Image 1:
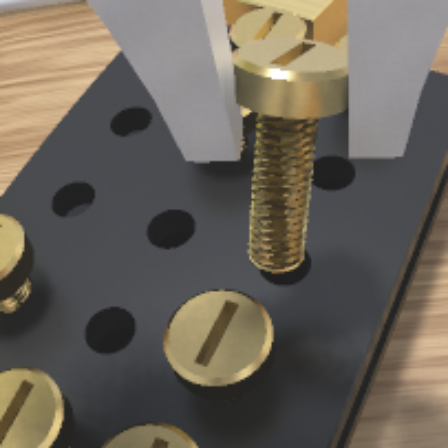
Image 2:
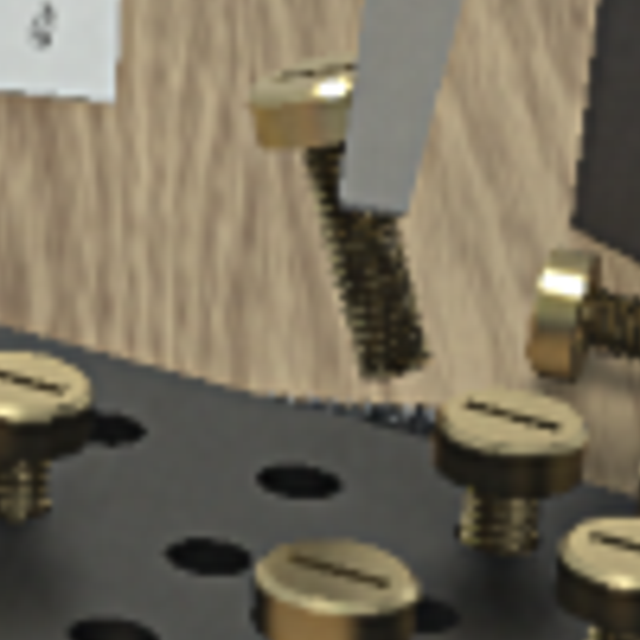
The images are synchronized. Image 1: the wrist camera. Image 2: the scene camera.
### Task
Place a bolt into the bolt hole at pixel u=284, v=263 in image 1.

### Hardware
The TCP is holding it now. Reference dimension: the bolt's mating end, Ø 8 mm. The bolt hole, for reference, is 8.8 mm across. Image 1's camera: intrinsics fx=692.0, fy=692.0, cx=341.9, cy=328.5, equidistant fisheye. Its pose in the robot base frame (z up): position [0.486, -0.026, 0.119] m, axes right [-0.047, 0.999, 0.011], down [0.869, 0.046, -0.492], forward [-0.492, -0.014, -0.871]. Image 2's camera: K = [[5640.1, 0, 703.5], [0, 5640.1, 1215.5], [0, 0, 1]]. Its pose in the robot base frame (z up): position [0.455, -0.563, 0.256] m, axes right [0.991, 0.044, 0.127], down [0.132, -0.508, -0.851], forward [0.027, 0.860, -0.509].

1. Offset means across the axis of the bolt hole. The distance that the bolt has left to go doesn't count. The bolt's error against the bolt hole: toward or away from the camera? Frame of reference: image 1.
Toward

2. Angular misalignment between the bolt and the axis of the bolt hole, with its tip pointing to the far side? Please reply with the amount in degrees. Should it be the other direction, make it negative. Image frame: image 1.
-19

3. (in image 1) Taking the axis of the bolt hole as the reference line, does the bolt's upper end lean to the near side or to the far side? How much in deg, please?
far side, 19°

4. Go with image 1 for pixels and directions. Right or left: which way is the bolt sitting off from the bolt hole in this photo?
left

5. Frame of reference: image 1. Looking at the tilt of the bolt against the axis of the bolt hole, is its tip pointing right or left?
left
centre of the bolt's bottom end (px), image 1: (275, 257)
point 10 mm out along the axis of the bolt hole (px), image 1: (281, 226)
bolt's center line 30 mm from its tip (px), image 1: (293, 56)
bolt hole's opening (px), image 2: (299, 482)
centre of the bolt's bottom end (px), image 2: (395, 368)
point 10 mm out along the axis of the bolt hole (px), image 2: (308, 390)
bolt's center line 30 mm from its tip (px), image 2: (320, 76)
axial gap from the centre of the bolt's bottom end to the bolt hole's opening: 1.35 cm
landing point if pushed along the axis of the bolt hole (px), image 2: (382, 492)
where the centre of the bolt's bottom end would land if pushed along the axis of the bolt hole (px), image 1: (281, 306)

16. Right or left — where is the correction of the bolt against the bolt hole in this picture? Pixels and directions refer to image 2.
Left

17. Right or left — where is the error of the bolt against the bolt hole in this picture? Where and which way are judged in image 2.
Right
